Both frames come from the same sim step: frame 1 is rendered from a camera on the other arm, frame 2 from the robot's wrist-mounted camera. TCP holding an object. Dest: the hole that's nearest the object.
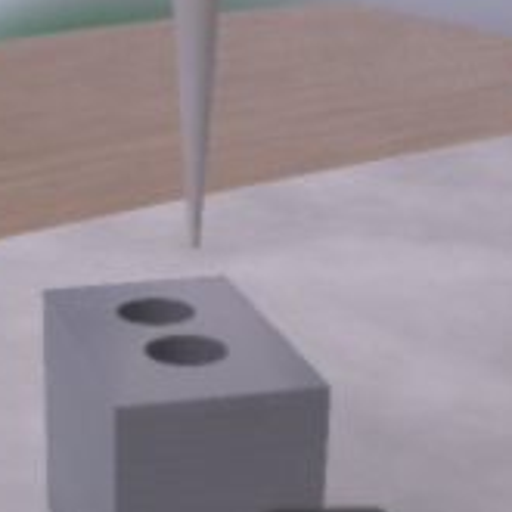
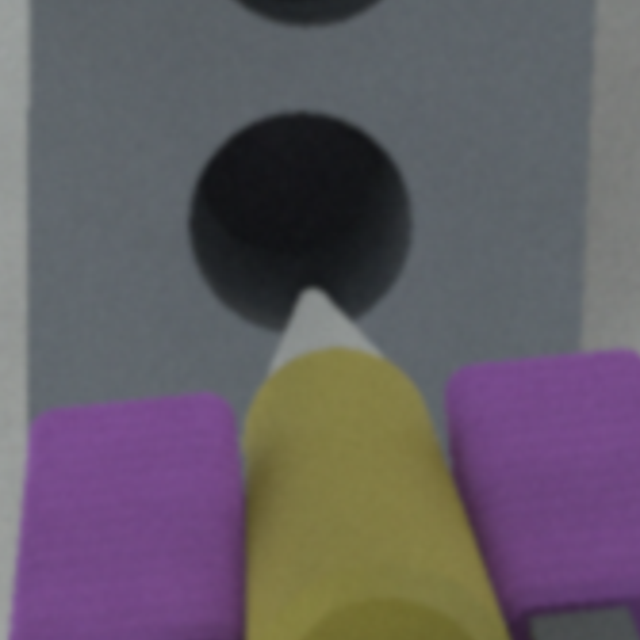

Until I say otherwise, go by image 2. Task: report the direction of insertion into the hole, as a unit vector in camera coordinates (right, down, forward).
[-0.01, -0.22, 0.97]
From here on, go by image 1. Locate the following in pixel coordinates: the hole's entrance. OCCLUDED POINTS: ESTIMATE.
(186, 350)
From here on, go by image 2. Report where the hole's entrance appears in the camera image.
(300, 224)
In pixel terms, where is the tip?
(313, 303)
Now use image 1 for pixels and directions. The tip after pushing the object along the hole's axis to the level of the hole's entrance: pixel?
(192, 355)
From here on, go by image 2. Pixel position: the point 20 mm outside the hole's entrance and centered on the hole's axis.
(307, 257)
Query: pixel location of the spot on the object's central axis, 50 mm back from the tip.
(337, 438)
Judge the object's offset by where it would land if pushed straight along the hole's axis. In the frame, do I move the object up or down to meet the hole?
up
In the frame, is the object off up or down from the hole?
down
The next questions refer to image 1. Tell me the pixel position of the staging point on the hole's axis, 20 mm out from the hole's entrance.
(187, 249)
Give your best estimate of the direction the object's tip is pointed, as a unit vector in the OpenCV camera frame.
[0.02, 0.90, 0.44]
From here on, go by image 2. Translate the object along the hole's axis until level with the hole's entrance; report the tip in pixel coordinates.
(305, 262)
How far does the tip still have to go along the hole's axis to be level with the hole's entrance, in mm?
21.5 mm
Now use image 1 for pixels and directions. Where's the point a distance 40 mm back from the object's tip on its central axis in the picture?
(196, 31)
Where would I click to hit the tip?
(194, 246)
